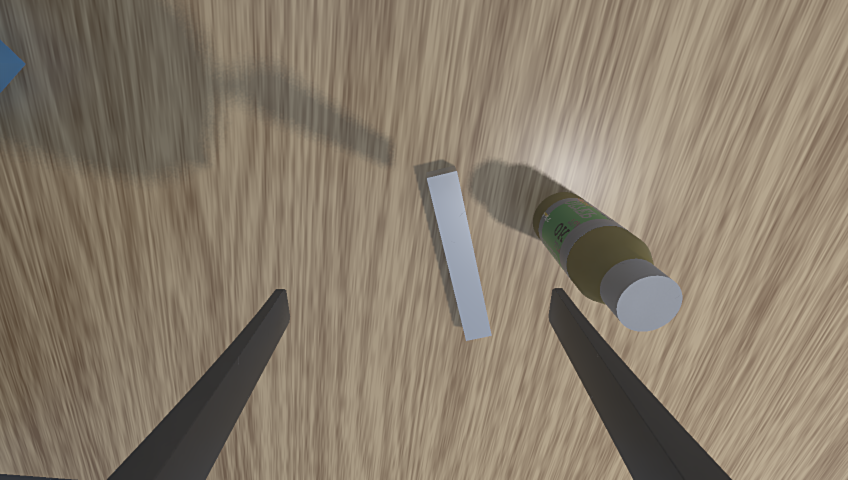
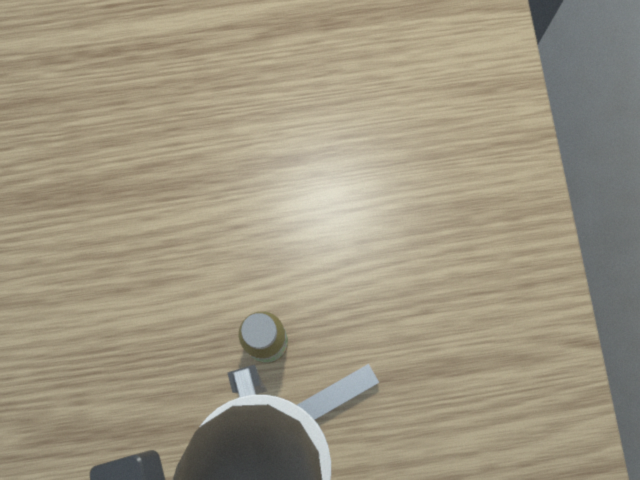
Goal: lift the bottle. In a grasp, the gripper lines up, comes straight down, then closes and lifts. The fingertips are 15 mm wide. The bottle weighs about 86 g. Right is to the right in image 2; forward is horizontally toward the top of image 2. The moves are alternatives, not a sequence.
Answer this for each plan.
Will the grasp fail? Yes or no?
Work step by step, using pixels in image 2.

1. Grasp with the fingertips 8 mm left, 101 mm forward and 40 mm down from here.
Open fingertips: [254, 274] and [284, 387]
Their height above the table: 92 mm
Way in: clear.
The fingers overlap it by 21 mm from their tips.
Width at the pads: 28 mm
Once gripped, the pads press on it about 20° from head-on.
Weight: about 86 g
Center of mass: [263, 337], 7 mm horizontally from the middle of where it's gripped
The pads can hold that.
Answer: No

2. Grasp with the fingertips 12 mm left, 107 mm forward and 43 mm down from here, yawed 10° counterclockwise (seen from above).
Open fingertips: [240, 272] and [289, 376]
Their height above the table: 89 mm
Way in: clear.
The fingers overlap it by 25 mm from their tips.
Width at the pads: 32 mm
Once gripped, the pads press on it about 15° from head-on.
Weight: about 86 g
Center of mass: [263, 337], 7 mm horizontally from the middle of where it's gripped
The pads can hold that.
Answer: No

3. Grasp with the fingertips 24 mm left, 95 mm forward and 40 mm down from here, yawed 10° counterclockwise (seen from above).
Open fingertips: [225, 285] and [275, 390]
Their height above the table: 92 mm
Way in: clear.
The fingers overlap it by 21 mm from their tips.
Width at the pads: 27 mm
Once gripped, the pads press on it about 10° from head-on.
Weight: about 86 g
Center of mass: [263, 337], 9 mm horizontally from the middle of where it's gripped
The pads can hold that.
Answer: No
